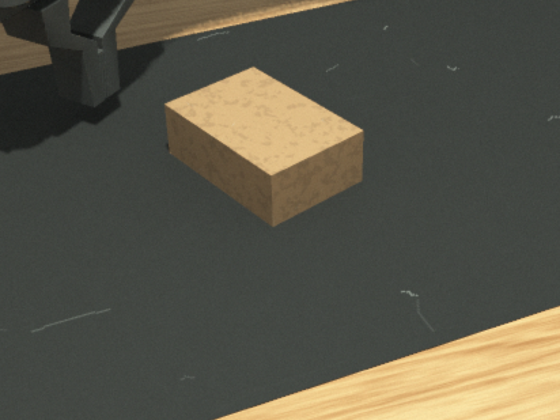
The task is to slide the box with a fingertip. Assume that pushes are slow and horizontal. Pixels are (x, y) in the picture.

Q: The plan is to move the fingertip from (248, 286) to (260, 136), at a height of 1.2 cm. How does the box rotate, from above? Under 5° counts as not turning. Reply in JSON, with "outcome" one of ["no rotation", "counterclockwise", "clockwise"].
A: {"outcome": "counterclockwise"}
